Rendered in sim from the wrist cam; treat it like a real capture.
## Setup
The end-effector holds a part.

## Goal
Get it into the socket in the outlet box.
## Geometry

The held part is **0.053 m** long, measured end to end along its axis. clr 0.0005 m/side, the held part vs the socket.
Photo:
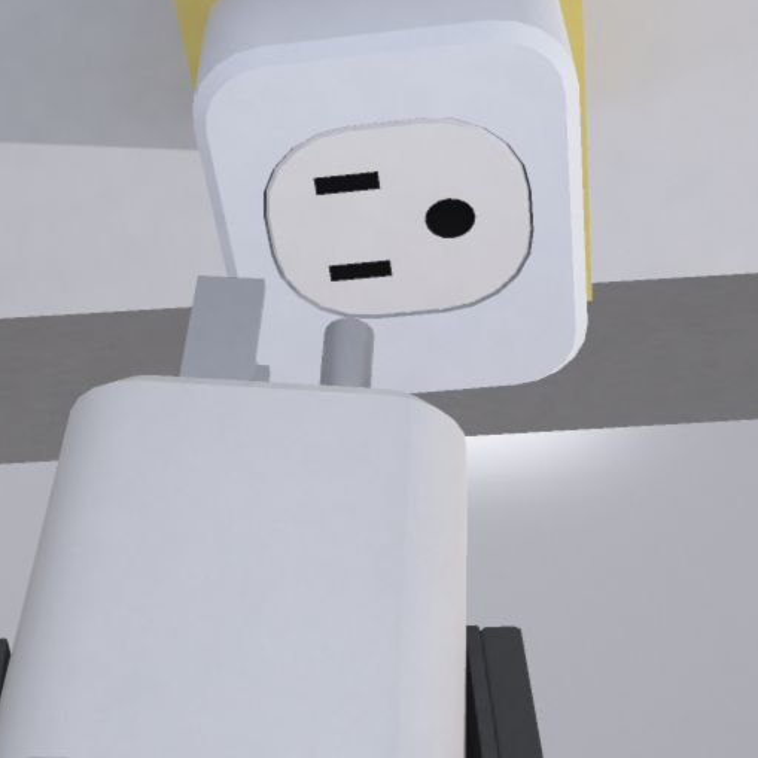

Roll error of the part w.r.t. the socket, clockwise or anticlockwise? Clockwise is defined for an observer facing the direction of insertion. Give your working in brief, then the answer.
Across its tip, its midline runs from (204, 322) to (373, 331)
Matched to the socket, that would run from (205, 329) to (373, 324)
So it's rolled about 8° clockwise
Final answer: Clockwise
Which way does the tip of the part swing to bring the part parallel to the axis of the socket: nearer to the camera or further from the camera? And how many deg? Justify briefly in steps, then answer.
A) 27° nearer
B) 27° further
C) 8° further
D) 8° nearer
Tip at (288, 327)
30 mm back along its center line: (255, 606)
If it were straight, that would be at (276, 576)
The difference has a component of 34.1 px further from the camera
At about 7.97 px/mm, that's 34.1 / 7.97 = 4.3 mm
Its tail end leans asin(4.3 / 30) = 8° that way, so its tip points nearer to the camera
Final answer: C
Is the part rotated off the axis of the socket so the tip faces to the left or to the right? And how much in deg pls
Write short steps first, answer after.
Tip at (288, 327)
30 mm back along its center line: (255, 606)
If it were straight, that would be at (276, 576)
The difference has a component of 23.4 px to the left
At about 12.37 px/mm, that's 23.4 / 12.37 = 1.9 mm
Its tail end leans asin(1.9 / 30) = 4° that way, so its tip points to the right
Final answer: Right, 4°
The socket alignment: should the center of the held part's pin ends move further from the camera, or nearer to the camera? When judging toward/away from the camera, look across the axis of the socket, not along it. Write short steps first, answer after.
Tip at (288, 327), socket at (398, 223)
Gap along the axis ≈ 27.2 mm
Pushed straight in, it lands at (296, 164)
Its miss has a component of 59.3 px nearer to the camera
Scale that way ≈ 7.18 px/mm
Offset = 59.3 / 7.18 = 8.3 mm
Final answer: Further
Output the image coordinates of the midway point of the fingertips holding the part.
(239, 689)
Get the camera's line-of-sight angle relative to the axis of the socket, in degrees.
37°
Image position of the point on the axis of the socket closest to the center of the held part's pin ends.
(406, 389)
